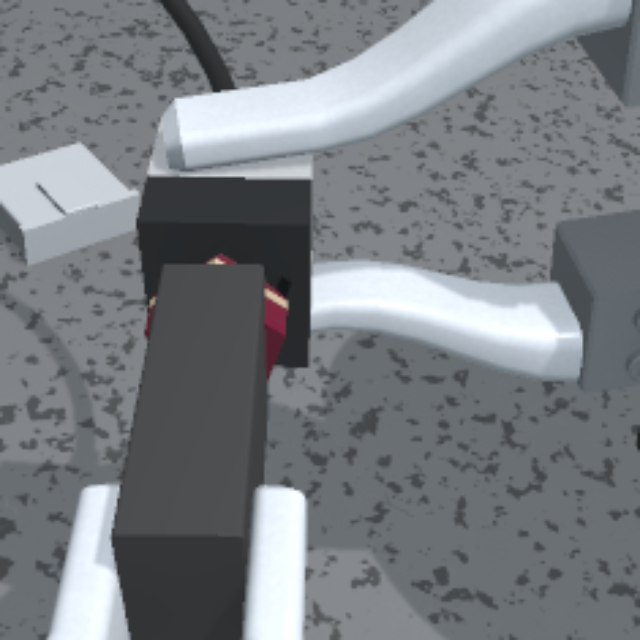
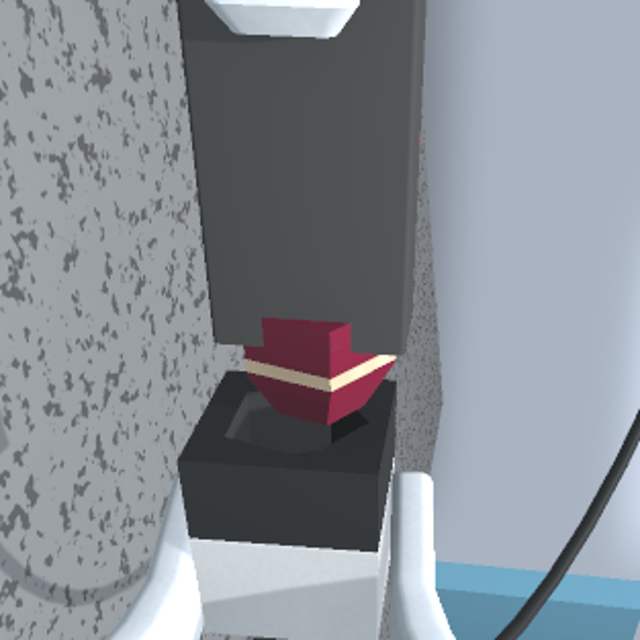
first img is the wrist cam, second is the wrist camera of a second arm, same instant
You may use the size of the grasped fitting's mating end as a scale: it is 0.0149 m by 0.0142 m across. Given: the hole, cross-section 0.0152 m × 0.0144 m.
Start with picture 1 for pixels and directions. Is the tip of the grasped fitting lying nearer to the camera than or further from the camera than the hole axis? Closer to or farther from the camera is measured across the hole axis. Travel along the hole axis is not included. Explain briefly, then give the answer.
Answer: Picture 1: leading end at [223, 289], hole at [227, 298]
Picture 2: leading end at [319, 402], hole at [295, 417]
Let g be the gap along the axis, d the offset away from picture 1's camera, and s the offset to the right in picture 1
s ≈ -0.5 mm
In picture 1 it looks -1.0 mm out along the axis: 0.59 g + 0.81 d = -1.0
In picture 2 it looks 1.4 mm out along the axis: 0.86 g + 0.19 d - 0.47 s = 1.4
Solving: g = 1.9 mm, d = -2.6 mm
=> Nearer
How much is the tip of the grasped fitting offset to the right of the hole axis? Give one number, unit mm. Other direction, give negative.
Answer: -0.5
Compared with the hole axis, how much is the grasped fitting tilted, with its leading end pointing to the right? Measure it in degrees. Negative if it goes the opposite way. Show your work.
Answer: Leading end at [223, 289]
30 mm back along its center line: [202, 471]
If it were straight, that would be at [199, 474]
The difference has a component of 2.6 px to the right
At about 10.5 px/mm, that's 2.6 / 10.5 = 0.2 mm
Its rear end leans asin(0.2 / 30) = 0° that way
=> 0
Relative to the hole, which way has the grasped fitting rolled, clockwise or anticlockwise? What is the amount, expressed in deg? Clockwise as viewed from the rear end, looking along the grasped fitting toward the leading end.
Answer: 0°
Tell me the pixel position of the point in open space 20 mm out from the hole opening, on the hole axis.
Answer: [212, 412]
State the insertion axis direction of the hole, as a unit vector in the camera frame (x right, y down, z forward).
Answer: [0.02, -0.74, 0.67]
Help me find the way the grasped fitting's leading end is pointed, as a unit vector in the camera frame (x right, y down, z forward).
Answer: [0.01, -0.74, 0.68]
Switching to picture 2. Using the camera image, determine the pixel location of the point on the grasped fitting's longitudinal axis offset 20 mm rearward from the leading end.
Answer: [314, 210]
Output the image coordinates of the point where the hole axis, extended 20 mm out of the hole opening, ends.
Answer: [284, 230]
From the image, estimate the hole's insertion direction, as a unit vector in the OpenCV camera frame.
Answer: [-0.02, 0.81, 0.59]
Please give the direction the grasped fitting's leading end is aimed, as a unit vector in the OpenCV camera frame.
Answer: [-0.03, 0.80, 0.59]
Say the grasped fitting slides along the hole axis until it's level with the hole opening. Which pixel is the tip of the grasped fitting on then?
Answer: [320, 418]
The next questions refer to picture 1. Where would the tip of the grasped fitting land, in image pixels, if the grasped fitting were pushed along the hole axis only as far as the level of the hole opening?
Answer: [225, 279]
